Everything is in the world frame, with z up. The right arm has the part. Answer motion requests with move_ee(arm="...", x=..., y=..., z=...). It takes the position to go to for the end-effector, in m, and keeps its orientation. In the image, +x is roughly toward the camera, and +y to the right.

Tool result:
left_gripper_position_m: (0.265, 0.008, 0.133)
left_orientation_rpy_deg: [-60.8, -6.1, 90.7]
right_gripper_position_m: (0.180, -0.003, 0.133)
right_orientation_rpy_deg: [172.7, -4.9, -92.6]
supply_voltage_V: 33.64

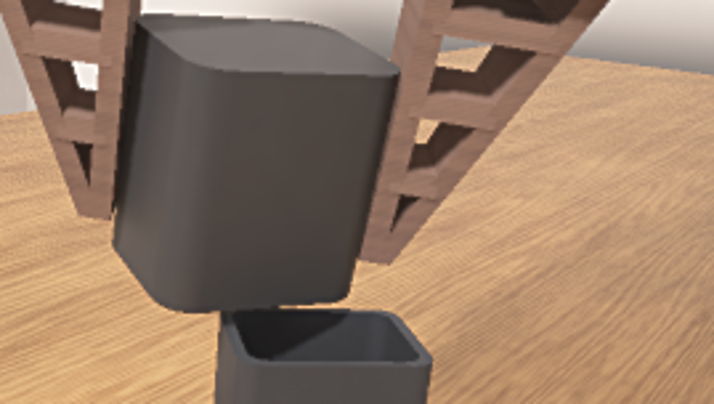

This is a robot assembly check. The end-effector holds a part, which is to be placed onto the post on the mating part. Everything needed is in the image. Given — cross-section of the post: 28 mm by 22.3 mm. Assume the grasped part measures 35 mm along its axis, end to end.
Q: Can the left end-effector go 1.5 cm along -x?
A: move_ee(arm="left", x=0.250, y=0.008, z=0.133)
